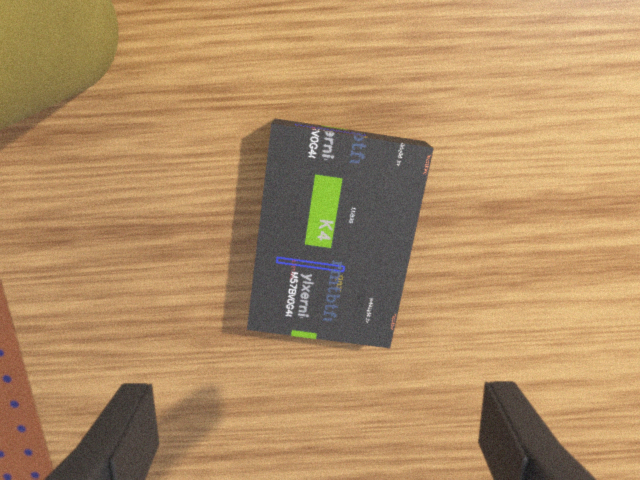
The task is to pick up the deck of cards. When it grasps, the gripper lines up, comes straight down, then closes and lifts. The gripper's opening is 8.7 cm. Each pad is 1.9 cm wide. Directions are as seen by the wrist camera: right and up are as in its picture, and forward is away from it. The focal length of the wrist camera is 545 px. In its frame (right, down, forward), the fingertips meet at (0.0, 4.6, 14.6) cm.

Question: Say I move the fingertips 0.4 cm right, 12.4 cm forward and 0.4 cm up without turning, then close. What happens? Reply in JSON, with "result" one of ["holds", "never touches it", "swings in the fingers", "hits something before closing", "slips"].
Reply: {"result": "holds"}
